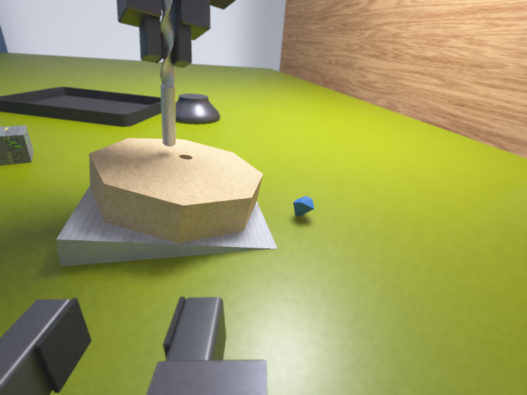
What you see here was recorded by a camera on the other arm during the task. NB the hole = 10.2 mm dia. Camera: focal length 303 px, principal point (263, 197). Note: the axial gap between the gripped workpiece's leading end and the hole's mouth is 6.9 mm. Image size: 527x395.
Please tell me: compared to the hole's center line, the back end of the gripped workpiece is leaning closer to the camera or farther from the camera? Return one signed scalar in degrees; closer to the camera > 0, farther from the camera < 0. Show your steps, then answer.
If it were straight, the gripped workpiece would be seen about 72° from end-on
It's seen about 70° from end-on
Its back end leans 72 - 70 = 2° closer to the camera, so its leading end points farther from the camera
Answer: +2
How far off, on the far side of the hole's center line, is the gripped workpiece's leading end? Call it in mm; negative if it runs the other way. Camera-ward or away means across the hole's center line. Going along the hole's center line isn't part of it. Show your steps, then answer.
Leading end at (169, 144), hole at (185, 156)
Gap along the axis ≈ 6.9 mm
Pushed straight in, it lands at (168, 153)
Its miss has a component of 1.4 px farther from the camera
Scale that way ≈ 0.45 px/mm
Offset = 1.4 / 0.45 = 3.1 mm
Answer: +3.1
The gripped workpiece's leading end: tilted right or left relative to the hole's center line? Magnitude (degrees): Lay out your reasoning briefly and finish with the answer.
Leading end at (169, 144)
50 mm back along its center line: (167, 74)
If it were straight, that would be at (175, 74)
The difference has a component of 7.9 px left
At about 1.56 px/mm, that's 7.9 / 1.56 = 5.1 mm
Its back end leans asin(5.1 / 50) = 6° that way, so its leading end points right
Answer: right, 6°
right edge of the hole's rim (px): (192, 157)
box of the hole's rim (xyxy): [179, 154, 192, 159]
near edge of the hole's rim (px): (185, 159)
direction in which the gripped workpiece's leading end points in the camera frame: [-0.13, 0.87, 0.48]
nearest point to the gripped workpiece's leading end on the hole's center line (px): (186, 148)
